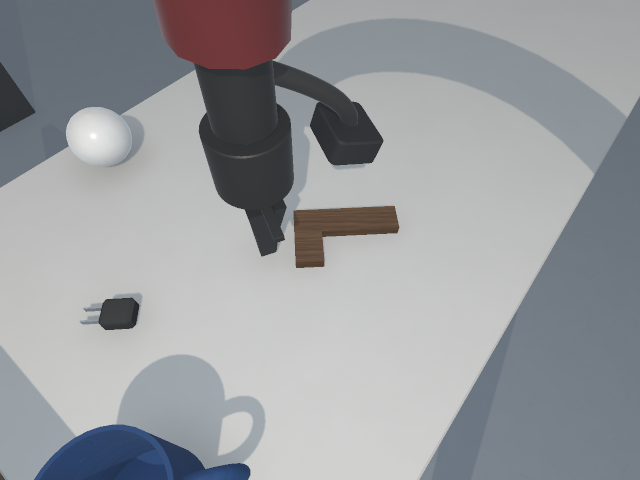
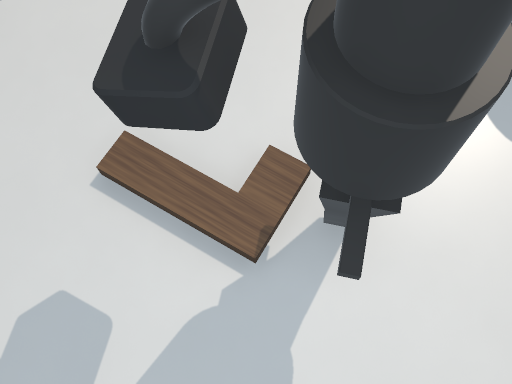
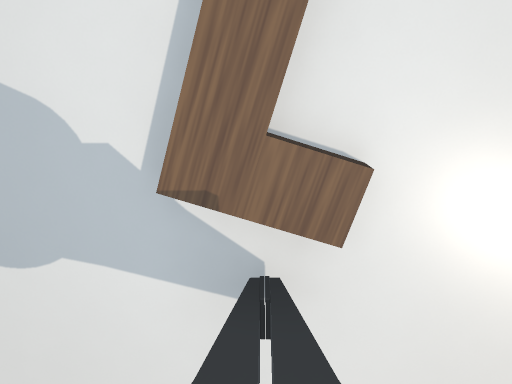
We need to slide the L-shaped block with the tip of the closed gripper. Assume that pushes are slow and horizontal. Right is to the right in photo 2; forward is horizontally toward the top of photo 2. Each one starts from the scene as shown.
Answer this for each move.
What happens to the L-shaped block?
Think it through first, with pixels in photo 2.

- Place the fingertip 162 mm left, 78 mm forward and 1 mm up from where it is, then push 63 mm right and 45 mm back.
Center of mass: (209, 191)
Path: (78, 102) to (171, 165)
The line of the push goes through the center of mass.
That leaves almost no lever to turn it.
Answer: It slides along with almost no turn.

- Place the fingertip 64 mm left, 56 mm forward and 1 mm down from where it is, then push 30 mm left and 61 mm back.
Center of mass: (209, 191)
Path: (230, 134) to (178, 226)
Looking along the push, its line passes 6 mm right of the center of mass.
Pushing on the right turns it counterclockwise.
Answer: It slides, and turns counterclockwise by about 20° (seen from above).

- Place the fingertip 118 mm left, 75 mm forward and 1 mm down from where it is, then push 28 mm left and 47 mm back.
Center of mass: (209, 191)
Path: (147, 109) to (95, 176)
Looking along the push, its line passes 66 mm right of the center of mass.
Pushing on the right turns it counterclockwise.
Answer: It slides, and turns counterclockwise by about 25° (seen from above).
